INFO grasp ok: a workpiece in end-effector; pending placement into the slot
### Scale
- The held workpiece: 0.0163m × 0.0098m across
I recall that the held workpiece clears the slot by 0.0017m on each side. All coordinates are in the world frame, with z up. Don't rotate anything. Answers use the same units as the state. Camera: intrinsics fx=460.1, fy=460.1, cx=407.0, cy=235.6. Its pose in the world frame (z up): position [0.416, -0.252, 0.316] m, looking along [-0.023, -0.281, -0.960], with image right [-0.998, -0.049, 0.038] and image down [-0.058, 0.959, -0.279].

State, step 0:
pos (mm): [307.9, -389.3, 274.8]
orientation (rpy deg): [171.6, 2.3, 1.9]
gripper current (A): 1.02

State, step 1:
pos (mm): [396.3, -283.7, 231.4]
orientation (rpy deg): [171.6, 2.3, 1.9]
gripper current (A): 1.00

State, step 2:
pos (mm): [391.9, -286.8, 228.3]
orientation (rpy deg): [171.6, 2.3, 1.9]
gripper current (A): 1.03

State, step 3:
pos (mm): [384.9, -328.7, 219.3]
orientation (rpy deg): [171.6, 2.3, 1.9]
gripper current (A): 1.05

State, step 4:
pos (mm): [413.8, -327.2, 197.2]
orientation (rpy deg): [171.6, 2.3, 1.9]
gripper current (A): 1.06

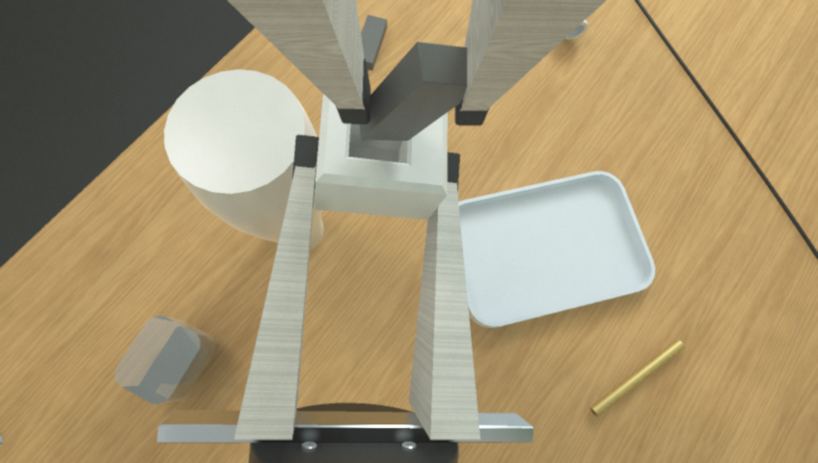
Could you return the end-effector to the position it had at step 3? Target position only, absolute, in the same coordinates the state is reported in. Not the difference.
[384.9, -328.7, 219.3]
